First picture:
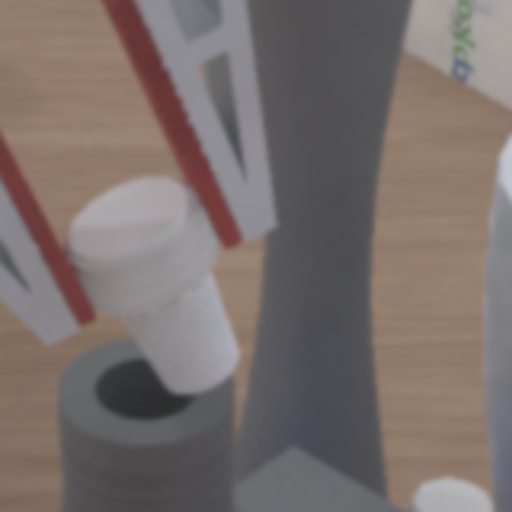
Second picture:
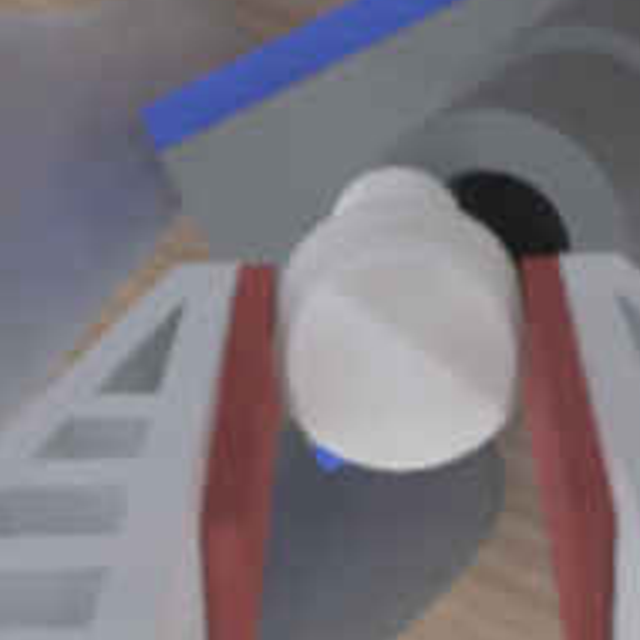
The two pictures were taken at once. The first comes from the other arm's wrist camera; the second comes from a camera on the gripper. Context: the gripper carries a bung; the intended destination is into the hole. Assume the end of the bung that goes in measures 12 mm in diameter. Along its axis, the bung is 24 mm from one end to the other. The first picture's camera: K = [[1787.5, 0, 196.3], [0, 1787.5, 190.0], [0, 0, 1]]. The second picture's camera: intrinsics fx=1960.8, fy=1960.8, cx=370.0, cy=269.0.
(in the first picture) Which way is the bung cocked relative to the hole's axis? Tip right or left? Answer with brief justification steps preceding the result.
Tip at (201, 366)
20 mm back along its center line: (138, 239)
If it were straight, that would be at (201, 226)
The difference has a component of 62.7 px left
At about 8.62 px/mm, that's 62.7 / 8.62 = 7.3 mm
Its back end leans asin(7.3 / 20) = 21° that way, so its tip points right
Final answer: Right
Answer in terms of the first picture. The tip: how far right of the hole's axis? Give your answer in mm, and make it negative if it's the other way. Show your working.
Tip at (201, 366), hole at (146, 388)
Gap along the axis ≈ 3.3 mm
Pushed straight in, it lands at (201, 387)
Its miss has a component of 54.7 px right
Scale that way ≈ 8.15 px/mm
Offset = 54.7 / 8.15 = 6.7 mm
Final answer: 6.7
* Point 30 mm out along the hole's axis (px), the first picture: (142, 177)
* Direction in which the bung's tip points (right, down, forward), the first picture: [0.36, 0.78, 0.51]
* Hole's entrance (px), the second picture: (490, 249)
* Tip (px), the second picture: (396, 228)
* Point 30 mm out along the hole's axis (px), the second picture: (345, 385)
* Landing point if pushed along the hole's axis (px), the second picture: (411, 217)
